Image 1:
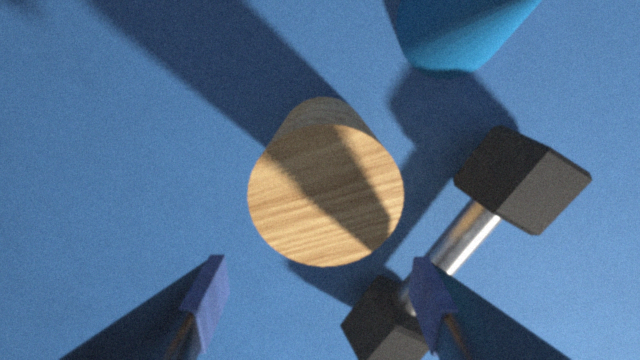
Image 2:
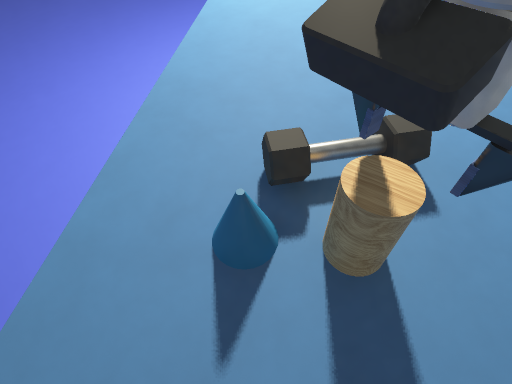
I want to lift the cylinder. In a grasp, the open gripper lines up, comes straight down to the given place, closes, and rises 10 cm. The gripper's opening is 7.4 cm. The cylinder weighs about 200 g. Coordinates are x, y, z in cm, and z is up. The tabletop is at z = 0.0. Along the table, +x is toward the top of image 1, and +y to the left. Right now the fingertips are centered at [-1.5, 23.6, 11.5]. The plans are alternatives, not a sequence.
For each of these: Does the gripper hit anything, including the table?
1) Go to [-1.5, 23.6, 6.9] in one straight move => No.
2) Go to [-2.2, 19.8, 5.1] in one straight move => Yes.
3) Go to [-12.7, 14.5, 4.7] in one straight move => Yes.
